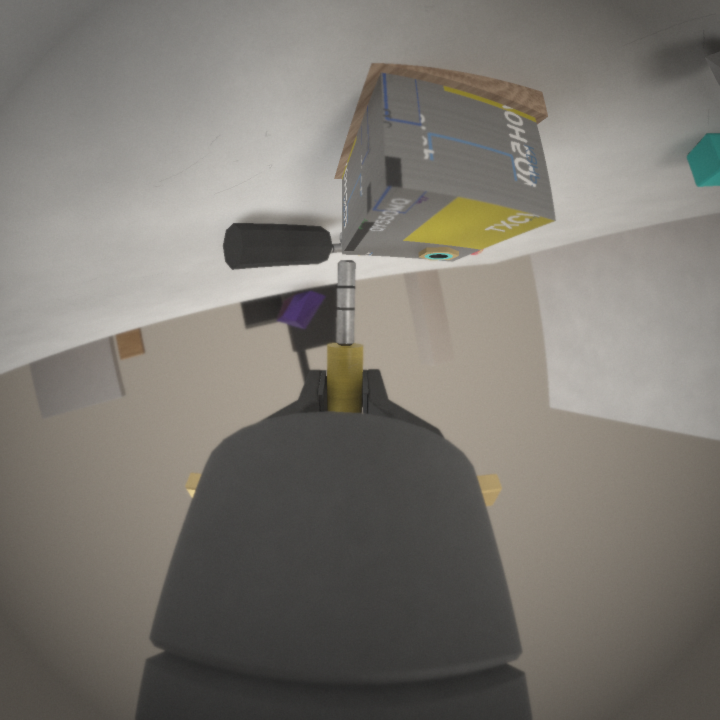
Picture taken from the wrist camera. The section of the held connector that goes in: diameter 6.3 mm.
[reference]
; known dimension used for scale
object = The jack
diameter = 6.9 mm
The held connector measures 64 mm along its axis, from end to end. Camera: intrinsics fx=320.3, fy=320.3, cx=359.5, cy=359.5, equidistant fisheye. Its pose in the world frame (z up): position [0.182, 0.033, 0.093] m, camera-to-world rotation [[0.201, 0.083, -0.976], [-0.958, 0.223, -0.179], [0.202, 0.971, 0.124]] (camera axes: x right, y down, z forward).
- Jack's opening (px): [438, 256]
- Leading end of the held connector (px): [346, 260]
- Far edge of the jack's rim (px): [437, 258]
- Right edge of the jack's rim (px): [448, 256]
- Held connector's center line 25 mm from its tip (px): [345, 331]
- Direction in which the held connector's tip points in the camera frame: [0.02, -0.98, -0.19]
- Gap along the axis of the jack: 1 mm
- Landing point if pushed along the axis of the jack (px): [346, 256]
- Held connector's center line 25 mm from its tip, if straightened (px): [347, 331]
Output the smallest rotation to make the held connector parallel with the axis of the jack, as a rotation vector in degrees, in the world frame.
[0, 6, -1]
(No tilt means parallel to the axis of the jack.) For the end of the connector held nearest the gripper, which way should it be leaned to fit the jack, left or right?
right
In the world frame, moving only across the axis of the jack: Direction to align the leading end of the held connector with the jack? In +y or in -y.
-y
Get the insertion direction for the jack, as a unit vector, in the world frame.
[0.00, -0.20, -0.98]
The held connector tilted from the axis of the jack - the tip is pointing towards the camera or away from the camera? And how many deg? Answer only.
6 degrees towards
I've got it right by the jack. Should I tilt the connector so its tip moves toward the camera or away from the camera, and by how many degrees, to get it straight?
Tip away from the camera, 6°
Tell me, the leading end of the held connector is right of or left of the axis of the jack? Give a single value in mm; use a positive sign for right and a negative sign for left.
-32
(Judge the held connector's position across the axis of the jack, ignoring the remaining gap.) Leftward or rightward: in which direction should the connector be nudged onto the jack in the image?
Rightward
